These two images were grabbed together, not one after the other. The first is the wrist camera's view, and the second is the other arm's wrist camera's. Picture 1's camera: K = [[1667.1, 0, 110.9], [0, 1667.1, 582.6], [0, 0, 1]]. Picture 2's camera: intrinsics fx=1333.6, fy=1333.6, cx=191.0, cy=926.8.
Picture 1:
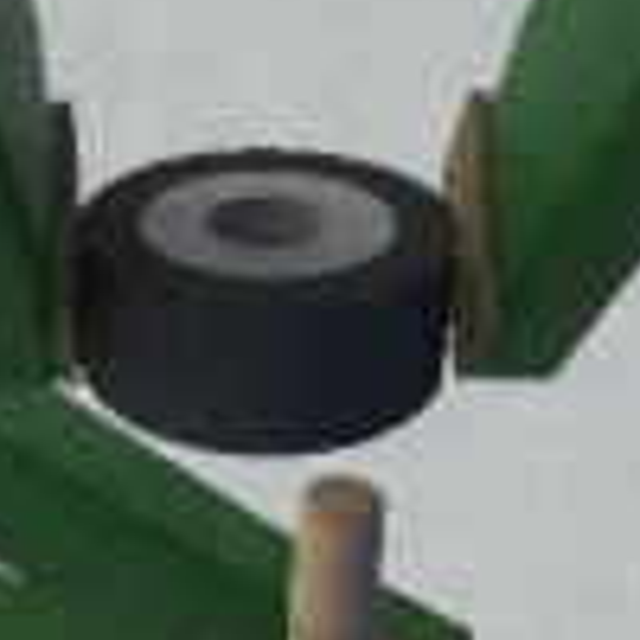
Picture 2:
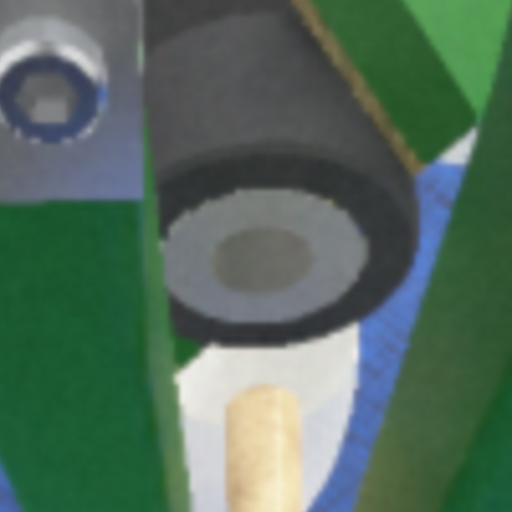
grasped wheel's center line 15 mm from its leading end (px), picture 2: [258, 148]
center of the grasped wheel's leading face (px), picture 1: [261, 366]
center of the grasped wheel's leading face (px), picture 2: [261, 262]

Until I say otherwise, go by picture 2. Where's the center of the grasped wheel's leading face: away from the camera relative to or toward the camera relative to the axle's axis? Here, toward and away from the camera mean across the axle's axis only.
toward

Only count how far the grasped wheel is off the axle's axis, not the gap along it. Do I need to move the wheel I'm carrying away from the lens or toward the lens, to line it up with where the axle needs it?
I need to move it away from the lens.

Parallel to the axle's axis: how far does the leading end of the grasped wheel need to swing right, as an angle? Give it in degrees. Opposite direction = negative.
-1
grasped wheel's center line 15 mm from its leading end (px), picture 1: [266, 231]
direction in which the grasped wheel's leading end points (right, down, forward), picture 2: [0.02, 0.99, -0.15]
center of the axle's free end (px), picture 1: [342, 493]
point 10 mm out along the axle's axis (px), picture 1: [347, 411]
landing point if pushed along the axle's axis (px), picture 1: [258, 461]

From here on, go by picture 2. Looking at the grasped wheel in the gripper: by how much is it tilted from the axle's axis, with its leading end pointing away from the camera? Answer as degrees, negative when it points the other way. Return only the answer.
0
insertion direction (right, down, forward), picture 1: [0.03, 0.80, 0.60]
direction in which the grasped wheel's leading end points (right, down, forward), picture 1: [0.02, 0.81, 0.59]
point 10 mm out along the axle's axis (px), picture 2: [262, 328]
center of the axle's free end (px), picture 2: [263, 401]
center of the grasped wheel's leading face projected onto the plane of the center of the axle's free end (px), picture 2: [263, 352]
